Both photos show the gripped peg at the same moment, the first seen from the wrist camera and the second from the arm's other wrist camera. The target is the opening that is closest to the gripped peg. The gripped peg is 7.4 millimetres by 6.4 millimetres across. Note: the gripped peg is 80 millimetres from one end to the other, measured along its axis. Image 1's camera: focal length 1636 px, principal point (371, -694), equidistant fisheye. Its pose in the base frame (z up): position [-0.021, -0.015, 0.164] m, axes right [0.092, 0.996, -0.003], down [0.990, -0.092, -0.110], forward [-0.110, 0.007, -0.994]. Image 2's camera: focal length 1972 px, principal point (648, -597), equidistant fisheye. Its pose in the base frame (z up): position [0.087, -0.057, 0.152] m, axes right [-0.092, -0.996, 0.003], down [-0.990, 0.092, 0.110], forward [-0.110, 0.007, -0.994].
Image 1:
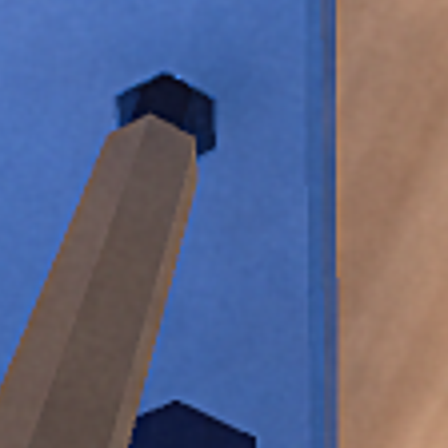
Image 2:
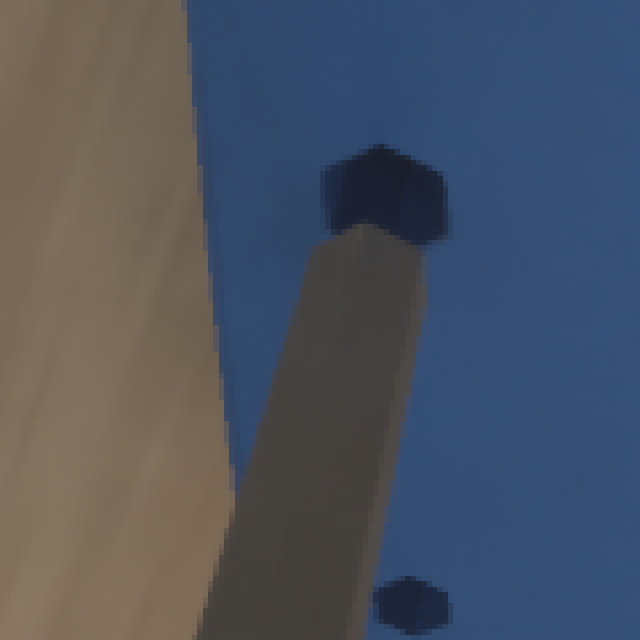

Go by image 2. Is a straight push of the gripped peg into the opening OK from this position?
Yes. It's lined up and straight, so guide it straight in.

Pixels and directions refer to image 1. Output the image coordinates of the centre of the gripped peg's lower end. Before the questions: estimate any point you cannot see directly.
(152, 159)

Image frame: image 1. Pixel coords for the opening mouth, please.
(166, 123)

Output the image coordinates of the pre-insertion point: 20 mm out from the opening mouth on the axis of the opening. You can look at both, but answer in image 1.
(129, 233)

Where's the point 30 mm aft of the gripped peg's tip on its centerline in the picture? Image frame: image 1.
(83, 360)

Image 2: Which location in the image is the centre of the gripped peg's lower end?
(369, 275)

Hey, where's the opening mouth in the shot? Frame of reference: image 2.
(384, 205)

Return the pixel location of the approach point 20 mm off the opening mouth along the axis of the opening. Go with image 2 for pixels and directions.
(340, 386)

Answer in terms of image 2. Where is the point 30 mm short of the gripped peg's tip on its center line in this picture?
(289, 605)

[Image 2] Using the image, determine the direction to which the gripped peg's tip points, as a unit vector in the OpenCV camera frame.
[0.00, -0.11, 0.99]

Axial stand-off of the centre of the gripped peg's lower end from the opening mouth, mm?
7.9 mm

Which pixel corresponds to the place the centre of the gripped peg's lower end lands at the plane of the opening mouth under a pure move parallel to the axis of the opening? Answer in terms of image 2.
(385, 210)

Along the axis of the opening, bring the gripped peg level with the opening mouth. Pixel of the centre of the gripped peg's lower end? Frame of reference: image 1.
(165, 119)
